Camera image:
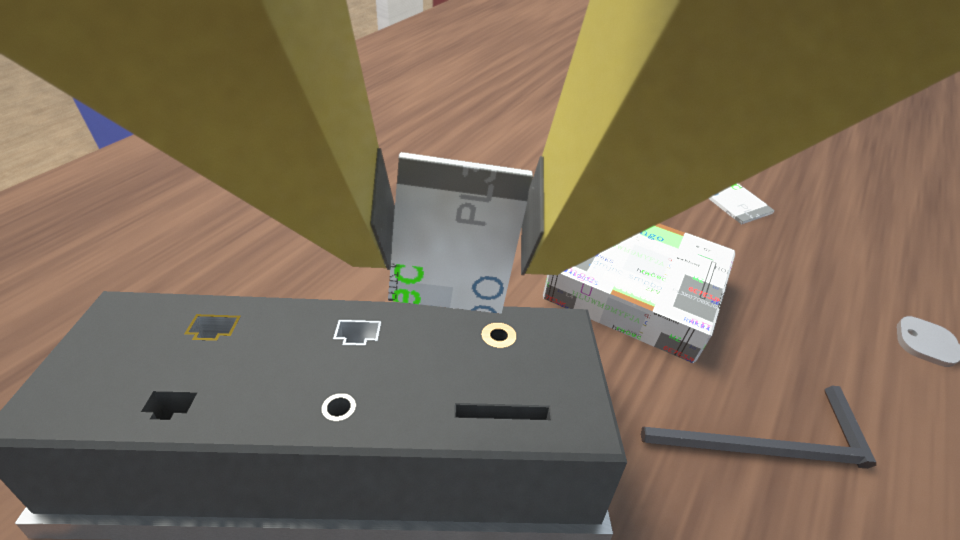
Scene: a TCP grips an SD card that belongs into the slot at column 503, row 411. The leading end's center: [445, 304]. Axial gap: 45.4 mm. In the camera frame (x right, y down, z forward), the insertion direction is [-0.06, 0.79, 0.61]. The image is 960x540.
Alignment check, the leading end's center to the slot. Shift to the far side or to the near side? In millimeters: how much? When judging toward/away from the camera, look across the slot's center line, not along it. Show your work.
Leading end at [445, 304], slot at [503, 411]
Gap along the axis ≈ 45.4 mm
Pushed straight in, it lands at [442, 433]
Its miss has a component of 26.7 px to the near side
Scale that way ≈ 3.11 px/mm
Offset = 26.7 / 3.11 = 8.6 mm
Answer: far side, 8.6 mm
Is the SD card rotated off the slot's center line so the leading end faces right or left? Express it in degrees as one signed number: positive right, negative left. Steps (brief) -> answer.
Leading end at [445, 304]
30 mm back along its center line: [465, 174]
If it were straight, that would be at [448, 177]
The difference has a component of 15.5 px right
At about 5.6 px/mm, that's 15.5 / 5.6 = 2.8 mm
Its tail end leans asin(2.8 / 30) = 5° that way, so its leading end points left
Answer: -5
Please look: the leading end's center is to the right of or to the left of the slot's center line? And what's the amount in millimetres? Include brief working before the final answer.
Leading end at [445, 304], slot at [503, 411]
Gap along the axis ≈ 45.4 mm
Pushed straight in, it lands at [442, 433]
Its miss has a component of 59.0 px left
Scale that way ≈ 3.69 px/mm
Offset = 59.0 / 3.69 = 16.0 mm
Answer: left, 16.0 mm
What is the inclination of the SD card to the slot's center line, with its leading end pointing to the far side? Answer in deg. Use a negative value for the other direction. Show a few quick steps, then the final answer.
Leading end at [445, 304]
30 mm back along its center line: [465, 174]
If it were straight, that would be at [448, 177]
The difference has a component of 6.1 px to the far side
At about 2.67 px/mm, that's 6.1 / 2.67 = 2.3 mm
Its tail end leans asin(2.3 / 30) = 4° that way, so its leading end points to the near side
Answer: -4
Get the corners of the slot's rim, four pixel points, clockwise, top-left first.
[456, 403], [549, 406], [551, 419], [455, 416]
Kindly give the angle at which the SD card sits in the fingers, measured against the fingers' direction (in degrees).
39°
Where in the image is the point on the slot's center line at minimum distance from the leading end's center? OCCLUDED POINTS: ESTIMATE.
[520, 285]
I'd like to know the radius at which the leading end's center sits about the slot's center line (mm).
18.2 mm
